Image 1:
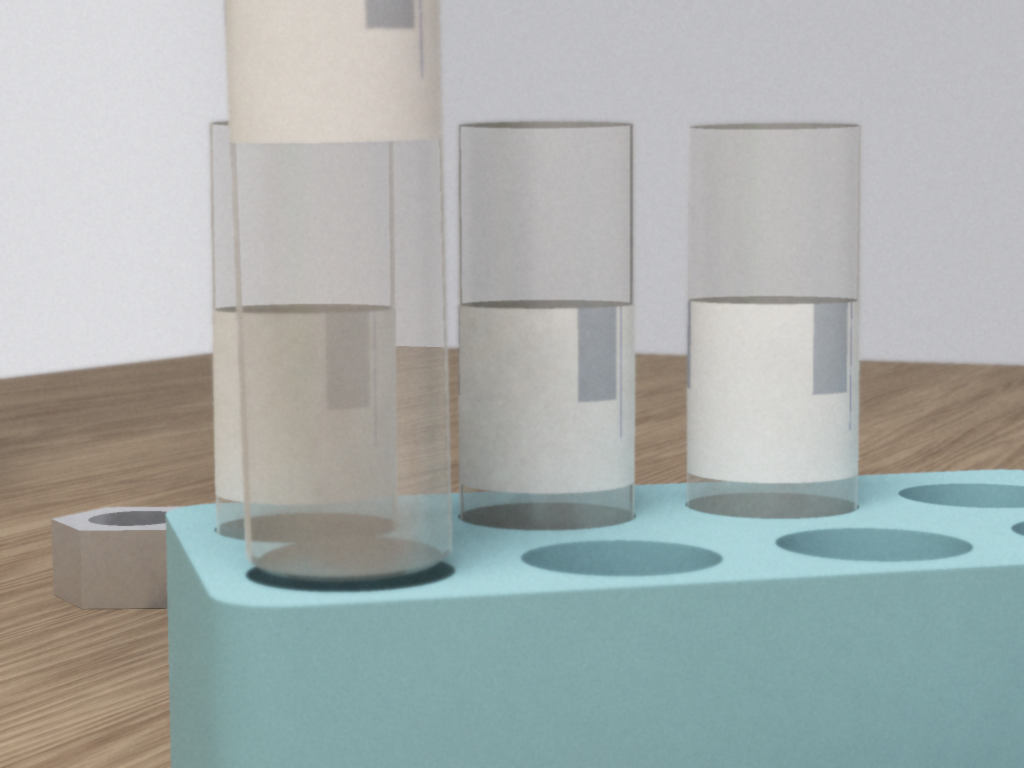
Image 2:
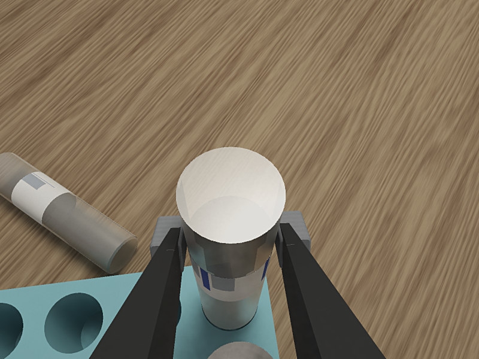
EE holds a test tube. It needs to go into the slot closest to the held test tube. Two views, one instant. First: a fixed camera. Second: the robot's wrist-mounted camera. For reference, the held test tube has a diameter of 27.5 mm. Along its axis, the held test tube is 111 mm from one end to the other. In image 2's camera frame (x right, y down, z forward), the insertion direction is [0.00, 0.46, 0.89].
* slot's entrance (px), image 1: (351, 571)
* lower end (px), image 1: (349, 558)
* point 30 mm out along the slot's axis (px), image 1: (348, 348)
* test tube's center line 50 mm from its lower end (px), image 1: (338, 183)
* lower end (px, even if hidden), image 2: (229, 300)
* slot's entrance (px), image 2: (229, 301)
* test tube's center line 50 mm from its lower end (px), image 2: (230, 268)
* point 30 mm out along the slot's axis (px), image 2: (228, 288)
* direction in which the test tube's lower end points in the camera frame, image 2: [-0.02, 0.51, 0.86]
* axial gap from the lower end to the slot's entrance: 2 mm
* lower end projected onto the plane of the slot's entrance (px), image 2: (230, 301)
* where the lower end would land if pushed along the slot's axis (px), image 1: (350, 571)
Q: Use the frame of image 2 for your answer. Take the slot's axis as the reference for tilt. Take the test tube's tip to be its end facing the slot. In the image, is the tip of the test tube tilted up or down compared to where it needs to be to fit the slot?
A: down
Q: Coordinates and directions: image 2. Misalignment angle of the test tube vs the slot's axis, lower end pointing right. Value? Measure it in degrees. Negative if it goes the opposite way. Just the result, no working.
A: -1
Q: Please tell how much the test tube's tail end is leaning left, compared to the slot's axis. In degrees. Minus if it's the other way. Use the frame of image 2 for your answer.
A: -1
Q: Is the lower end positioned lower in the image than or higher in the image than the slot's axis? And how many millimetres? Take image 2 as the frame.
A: 0 mm
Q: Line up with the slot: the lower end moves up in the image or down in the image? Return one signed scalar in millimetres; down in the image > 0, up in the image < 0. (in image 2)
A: 0
